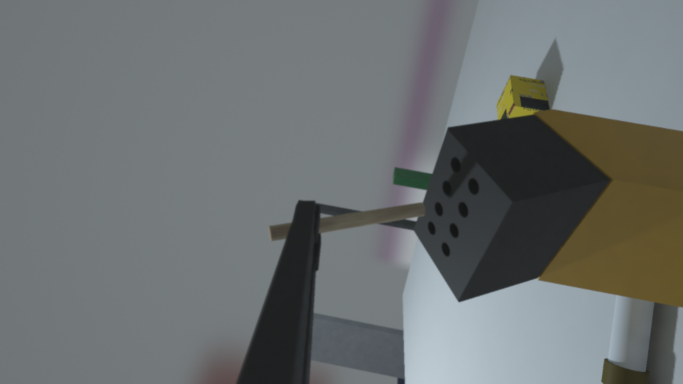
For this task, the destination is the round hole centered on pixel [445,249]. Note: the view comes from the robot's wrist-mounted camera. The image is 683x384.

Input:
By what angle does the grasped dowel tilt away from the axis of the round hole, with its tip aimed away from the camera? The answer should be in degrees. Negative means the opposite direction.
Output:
-1

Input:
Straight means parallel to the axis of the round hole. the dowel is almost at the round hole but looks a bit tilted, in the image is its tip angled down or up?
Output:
its tip is angled down.
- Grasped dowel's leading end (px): (422,209)
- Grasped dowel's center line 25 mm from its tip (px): (357,219)
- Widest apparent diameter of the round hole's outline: 15 px
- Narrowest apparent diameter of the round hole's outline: 7 px
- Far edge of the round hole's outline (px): (442,249)
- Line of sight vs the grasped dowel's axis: 62 degrees
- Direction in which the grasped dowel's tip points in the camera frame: [0.95, -0.13, 0.29]
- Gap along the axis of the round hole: 6 mm
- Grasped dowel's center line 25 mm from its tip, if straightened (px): (358,223)
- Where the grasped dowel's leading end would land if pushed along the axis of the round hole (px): (437,205)
